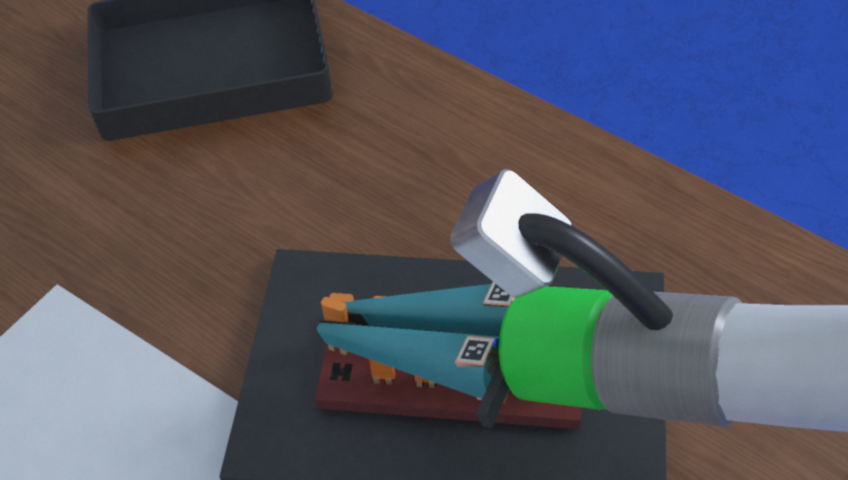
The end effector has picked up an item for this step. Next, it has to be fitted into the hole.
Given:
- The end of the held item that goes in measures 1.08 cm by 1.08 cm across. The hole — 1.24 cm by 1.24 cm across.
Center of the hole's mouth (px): (341, 371)
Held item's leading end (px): (341, 345)
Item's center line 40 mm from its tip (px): (334, 308)
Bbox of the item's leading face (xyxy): [329, 336, 352, 354]
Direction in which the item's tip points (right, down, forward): [0.04, 0.59, 0.81]
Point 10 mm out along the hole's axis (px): (339, 363)
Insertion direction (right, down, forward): [0.06, 0.62, 0.79]
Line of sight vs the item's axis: 31.3 deg
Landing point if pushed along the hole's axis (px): (346, 368)
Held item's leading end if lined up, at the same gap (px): (336, 348)

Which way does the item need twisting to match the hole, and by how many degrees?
Counterclockwise, 15.3°

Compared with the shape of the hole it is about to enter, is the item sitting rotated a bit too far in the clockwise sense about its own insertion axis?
Yes

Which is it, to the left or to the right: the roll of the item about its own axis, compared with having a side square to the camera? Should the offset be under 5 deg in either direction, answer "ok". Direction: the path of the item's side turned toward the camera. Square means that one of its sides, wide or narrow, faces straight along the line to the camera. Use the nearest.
Left

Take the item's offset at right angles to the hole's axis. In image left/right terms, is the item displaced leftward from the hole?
No

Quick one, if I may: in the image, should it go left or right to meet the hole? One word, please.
left

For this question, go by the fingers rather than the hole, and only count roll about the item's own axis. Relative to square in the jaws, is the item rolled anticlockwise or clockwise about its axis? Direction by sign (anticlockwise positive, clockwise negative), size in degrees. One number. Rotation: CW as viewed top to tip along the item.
1.0

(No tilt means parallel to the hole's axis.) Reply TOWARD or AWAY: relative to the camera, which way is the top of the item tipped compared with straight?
TOWARD
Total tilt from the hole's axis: 2.3 deg
